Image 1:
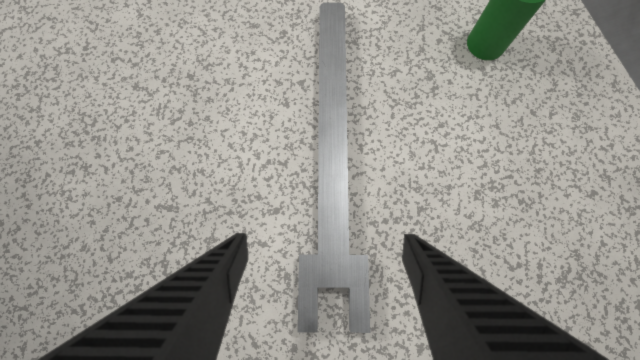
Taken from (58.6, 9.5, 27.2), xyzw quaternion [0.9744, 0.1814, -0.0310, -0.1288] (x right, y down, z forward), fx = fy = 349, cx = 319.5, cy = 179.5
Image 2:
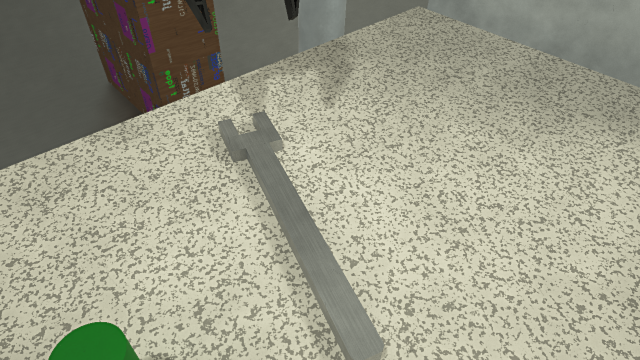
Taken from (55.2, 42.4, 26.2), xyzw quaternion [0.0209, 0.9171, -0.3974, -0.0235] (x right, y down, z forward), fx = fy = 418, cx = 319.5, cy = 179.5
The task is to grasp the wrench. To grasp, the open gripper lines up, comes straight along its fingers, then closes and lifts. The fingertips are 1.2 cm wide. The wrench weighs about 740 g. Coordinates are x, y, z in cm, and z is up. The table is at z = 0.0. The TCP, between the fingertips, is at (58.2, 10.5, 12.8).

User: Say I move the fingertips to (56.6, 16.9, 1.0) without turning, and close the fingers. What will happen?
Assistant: It's held firmly, and lifts cleanly.
